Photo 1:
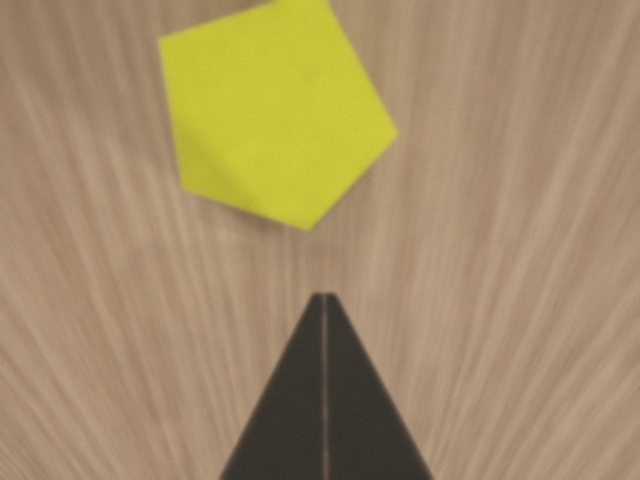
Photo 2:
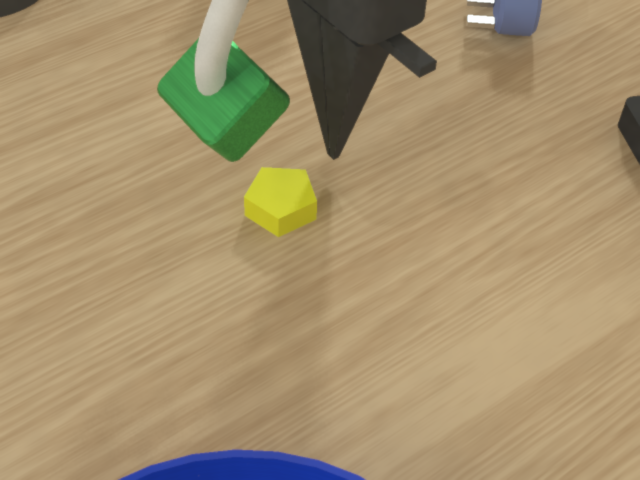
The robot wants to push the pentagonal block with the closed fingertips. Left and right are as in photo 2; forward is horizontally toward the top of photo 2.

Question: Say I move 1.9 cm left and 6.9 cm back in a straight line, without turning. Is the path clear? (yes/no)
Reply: no
